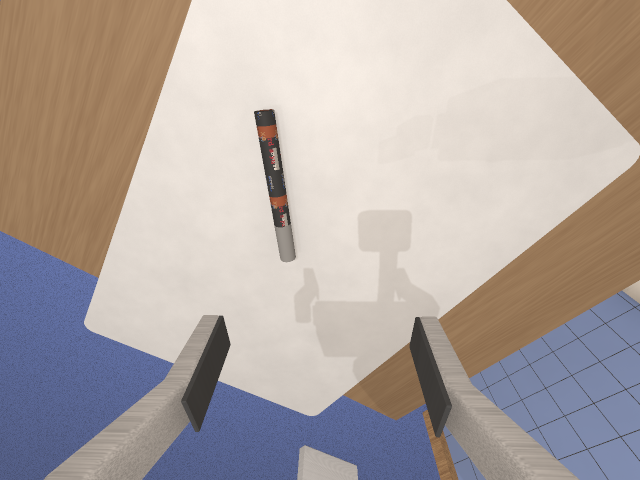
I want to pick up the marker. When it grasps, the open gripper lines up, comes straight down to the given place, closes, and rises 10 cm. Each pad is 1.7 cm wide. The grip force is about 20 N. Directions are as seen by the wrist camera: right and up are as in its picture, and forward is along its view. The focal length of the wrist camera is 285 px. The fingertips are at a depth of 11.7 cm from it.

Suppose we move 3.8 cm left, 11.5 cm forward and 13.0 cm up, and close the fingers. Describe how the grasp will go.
It's held firmly, and lifts cleanly.
